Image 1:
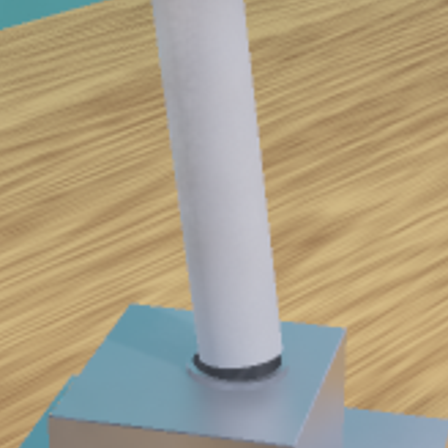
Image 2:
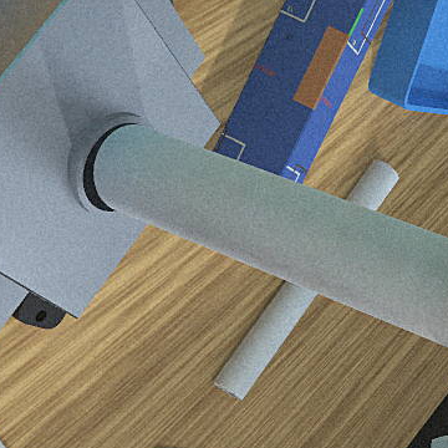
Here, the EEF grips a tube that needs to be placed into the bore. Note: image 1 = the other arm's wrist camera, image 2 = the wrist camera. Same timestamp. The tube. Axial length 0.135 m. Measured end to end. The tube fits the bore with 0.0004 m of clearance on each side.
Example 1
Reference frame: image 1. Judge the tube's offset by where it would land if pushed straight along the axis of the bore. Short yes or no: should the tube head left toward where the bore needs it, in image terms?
Yes
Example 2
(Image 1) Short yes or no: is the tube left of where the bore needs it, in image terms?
No
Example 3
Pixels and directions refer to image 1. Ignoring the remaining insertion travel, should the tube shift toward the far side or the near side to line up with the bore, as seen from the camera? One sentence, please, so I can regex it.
It should shift toward the near side.
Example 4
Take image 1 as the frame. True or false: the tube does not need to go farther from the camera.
True
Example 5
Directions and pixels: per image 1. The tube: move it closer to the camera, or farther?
Closer
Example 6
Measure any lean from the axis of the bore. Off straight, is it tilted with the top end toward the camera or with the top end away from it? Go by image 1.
Top away
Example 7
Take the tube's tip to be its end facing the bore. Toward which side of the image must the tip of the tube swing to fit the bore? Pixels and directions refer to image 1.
Left
